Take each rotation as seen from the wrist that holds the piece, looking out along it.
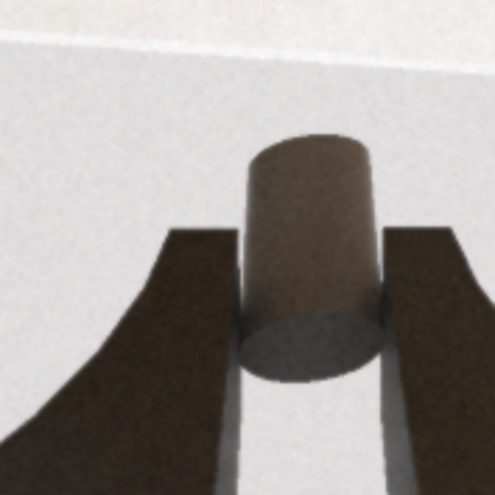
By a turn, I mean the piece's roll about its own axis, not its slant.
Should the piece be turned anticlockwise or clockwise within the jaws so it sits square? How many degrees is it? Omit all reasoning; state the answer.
Clockwise, 10°

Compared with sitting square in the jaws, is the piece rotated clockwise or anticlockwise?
Anticlockwise
